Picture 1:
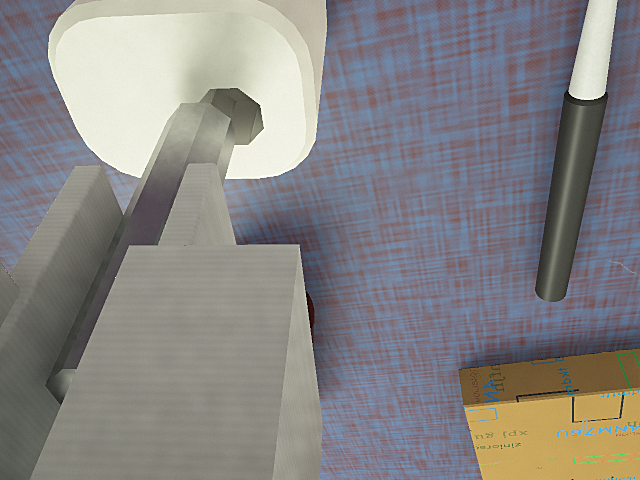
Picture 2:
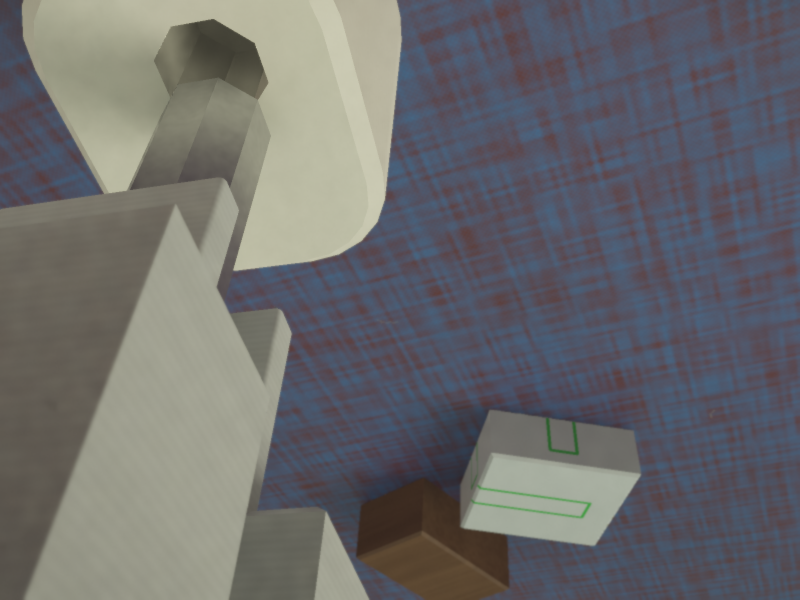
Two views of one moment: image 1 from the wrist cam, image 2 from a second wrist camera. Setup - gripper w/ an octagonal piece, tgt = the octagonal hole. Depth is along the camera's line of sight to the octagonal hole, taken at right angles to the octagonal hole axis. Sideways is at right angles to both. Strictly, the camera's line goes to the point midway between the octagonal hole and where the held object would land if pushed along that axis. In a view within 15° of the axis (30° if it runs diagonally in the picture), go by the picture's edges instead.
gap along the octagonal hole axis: 3.6 mm
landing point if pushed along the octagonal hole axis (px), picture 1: (206, 118)
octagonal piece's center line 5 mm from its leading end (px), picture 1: (194, 150)
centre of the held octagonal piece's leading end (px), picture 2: (216, 125)
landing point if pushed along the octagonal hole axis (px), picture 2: (223, 105)
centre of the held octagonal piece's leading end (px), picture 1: (201, 131)
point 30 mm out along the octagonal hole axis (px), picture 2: (121, 294)
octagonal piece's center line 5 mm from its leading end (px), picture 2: (204, 156)
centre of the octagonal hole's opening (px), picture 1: (230, 117)
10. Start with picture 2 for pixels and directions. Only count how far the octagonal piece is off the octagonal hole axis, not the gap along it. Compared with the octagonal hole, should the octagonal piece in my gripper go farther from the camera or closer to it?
It should go closer to the camera.
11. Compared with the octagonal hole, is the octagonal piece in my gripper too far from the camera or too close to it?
It's too far from the camera.
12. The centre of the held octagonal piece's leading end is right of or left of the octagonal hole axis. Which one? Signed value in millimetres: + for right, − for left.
2.1
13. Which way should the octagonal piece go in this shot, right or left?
It should go left.
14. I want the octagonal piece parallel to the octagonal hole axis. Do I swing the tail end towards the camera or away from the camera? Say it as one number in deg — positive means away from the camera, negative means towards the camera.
0.0
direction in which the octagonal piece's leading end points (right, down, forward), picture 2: [0.05, -0.70, 0.71]
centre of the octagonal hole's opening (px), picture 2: (211, 71)
